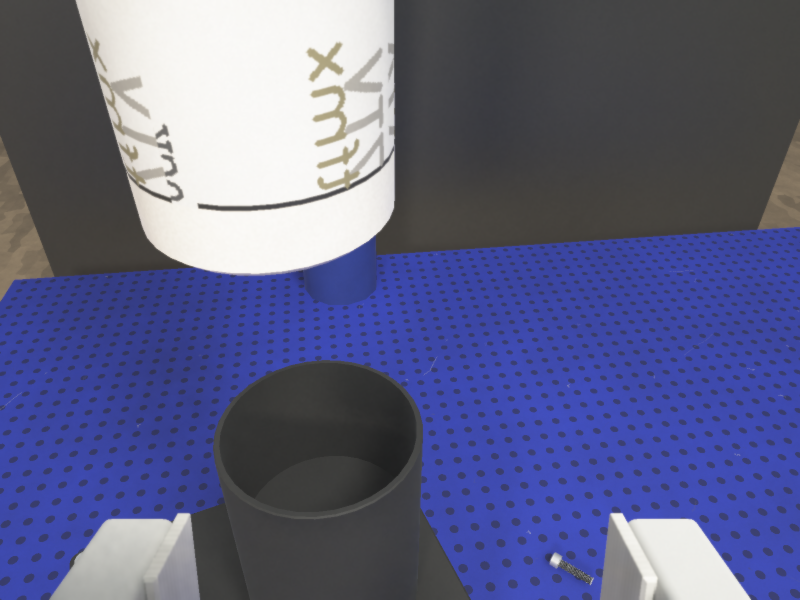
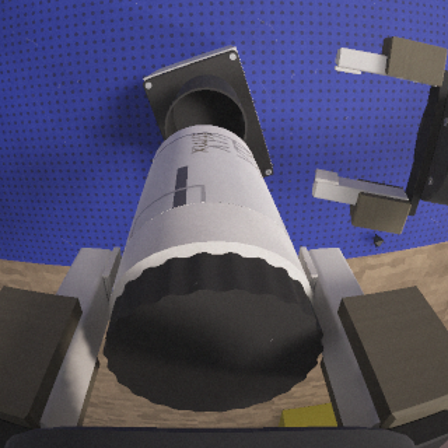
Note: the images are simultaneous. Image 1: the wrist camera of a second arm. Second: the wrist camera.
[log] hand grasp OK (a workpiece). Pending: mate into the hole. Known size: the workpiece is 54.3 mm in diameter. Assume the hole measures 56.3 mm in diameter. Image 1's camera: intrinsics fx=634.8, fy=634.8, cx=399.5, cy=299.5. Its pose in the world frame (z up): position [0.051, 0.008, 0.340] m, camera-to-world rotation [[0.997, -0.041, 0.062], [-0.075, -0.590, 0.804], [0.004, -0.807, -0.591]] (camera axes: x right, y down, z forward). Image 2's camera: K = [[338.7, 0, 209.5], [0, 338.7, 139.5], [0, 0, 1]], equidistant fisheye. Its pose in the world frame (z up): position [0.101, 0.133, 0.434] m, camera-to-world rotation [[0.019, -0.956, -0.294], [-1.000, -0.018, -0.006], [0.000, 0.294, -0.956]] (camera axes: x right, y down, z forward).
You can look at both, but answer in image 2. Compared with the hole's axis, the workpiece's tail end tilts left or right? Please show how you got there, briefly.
Leading end at [203, 174]
50 mm back along its center line: [206, 225]
If it were straight, that would be at [201, 225]
The difference has a component of 5.1 px right
At about 2.61 px/mm, that's 5.1 / 2.61 = 2.0 mm
Its tail end leans asin(2.0 / 50) = 2° that way, so its leading end points left
So: Right
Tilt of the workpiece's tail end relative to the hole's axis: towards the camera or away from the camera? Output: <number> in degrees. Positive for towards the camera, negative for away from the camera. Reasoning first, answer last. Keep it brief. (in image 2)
If it were straight, the workpiece would be seen about 23° from end-on
It's seen about 23° from end-on
Its tail end leans 23 - 23 = 0°
So: 0
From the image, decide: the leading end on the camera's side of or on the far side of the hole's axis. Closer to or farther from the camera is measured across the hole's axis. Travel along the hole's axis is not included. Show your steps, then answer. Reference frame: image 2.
Image 2: leading end at [203, 174], hole at [205, 128]
Image 1: leading end at [272, 208], hole at [319, 428]
Let g be the gap along the axis, d the offset away from image 2's camera, and s the offset to the right in image 2
s ≈ -0.2 mm
In image 2 it looks 23.8 mm out along the axis: 0.26 g + 0.96 d = 23.8
In image 1 it looks 48.9 mm out along the axis: 0.68 g + 0.1 d - 0.73 s = 48.9
Solving: g = 70.9 mm, d = 5.6 mm
So: Far side
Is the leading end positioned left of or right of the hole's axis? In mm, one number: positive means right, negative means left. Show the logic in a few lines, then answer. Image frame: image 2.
Leading end at [203, 174], hole at [205, 128]
Gap along the axis ≈ 71.0 mm
Pushed straight in, it lands at [205, 135]
Its miss has a component of 0.3 px left
Scale that way ≈ 1.4 px/mm
Offset = 0.3 / 1.4 = 0.2 mm
So: -0.2
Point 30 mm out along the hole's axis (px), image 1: [311, 349]
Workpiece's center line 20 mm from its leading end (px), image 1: [260, 122]
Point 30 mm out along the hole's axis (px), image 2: [205, 141]
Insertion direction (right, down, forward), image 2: [0.00, -0.29, 0.96]
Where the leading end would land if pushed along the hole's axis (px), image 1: [300, 428]
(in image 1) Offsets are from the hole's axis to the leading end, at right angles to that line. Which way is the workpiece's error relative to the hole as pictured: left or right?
Left
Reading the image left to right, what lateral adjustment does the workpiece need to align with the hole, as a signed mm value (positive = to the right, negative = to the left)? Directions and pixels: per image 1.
+5.3 mm
